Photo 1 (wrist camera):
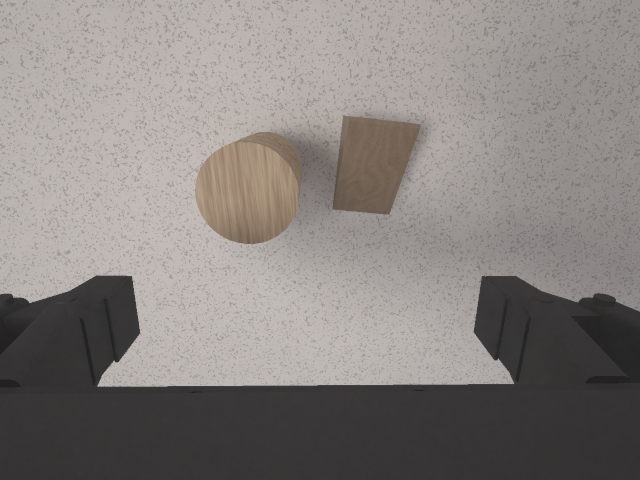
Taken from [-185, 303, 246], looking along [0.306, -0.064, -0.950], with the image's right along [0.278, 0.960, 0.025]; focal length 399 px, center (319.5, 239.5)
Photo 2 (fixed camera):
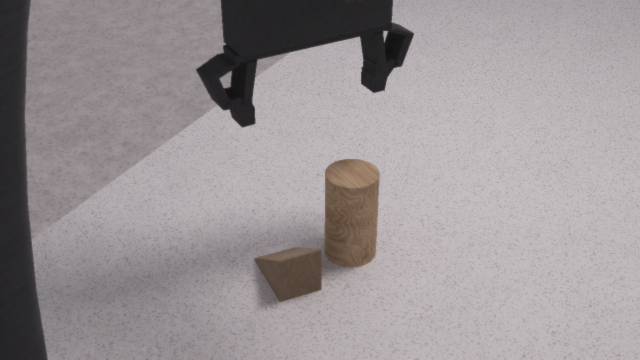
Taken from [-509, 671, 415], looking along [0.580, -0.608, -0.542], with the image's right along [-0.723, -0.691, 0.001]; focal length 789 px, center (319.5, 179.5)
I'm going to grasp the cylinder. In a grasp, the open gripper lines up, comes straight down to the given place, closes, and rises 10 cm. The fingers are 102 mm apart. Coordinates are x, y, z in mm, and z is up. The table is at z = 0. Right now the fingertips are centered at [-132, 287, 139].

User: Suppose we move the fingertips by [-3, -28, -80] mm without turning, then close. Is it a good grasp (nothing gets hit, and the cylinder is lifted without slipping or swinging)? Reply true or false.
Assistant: false

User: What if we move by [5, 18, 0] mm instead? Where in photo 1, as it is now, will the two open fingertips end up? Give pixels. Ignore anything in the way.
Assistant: [199, 304] and [537, 303]

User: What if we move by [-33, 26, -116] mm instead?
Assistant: [243, 140] and [430, 142]

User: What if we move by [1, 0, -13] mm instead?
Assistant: [154, 287] and [461, 287]

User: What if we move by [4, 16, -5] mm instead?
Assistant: [196, 295] and [523, 295]

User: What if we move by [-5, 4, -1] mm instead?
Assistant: [141, 285] and [485, 285]

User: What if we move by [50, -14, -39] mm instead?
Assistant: [192, 370] and [428, 369]

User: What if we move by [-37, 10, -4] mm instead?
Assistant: [119, 172] and [486, 175]
